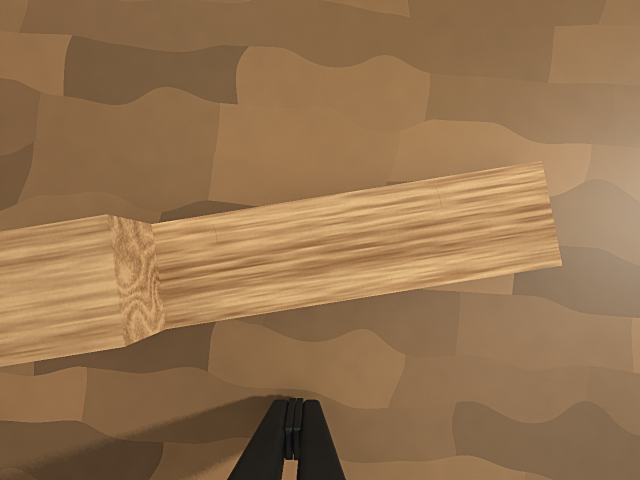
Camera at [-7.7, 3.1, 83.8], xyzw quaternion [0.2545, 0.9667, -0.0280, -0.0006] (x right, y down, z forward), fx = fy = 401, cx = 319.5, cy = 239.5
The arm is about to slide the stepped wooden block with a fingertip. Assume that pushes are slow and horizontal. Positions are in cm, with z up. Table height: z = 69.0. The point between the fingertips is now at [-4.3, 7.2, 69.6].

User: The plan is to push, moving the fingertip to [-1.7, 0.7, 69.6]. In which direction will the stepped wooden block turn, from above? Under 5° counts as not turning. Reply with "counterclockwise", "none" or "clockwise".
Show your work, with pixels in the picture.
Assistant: The push goes from [296, 411] to [144, 286].
In the picture, it goes mostly left.
The center of mass is at [243, 262]. Projected to the push's height, it's at [248, 262].
The push's line passes below the center of mass.
Pushing left, below the center of mass, turns it clockwise.
Answer: clockwise

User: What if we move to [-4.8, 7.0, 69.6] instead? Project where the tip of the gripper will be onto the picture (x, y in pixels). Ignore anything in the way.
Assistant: [307, 399]

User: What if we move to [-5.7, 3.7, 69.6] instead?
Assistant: [283, 304]
